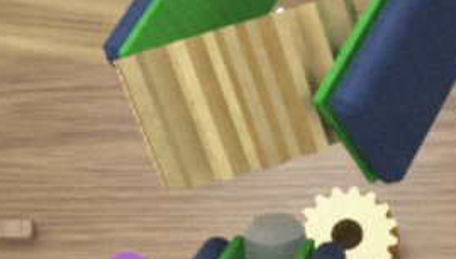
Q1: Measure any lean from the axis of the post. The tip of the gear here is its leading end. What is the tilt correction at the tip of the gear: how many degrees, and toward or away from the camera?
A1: 16° away from the camera
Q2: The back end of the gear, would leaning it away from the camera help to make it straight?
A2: No
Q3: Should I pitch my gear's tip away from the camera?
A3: Yes.
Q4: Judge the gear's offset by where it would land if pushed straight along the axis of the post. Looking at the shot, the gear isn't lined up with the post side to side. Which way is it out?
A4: Right
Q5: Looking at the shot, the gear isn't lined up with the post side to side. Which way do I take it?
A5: Left
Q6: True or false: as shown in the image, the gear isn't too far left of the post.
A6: True
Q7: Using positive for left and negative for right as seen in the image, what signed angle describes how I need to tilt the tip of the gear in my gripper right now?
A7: 13°
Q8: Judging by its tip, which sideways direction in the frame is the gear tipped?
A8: Right
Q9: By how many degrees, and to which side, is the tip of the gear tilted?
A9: 13° to the right
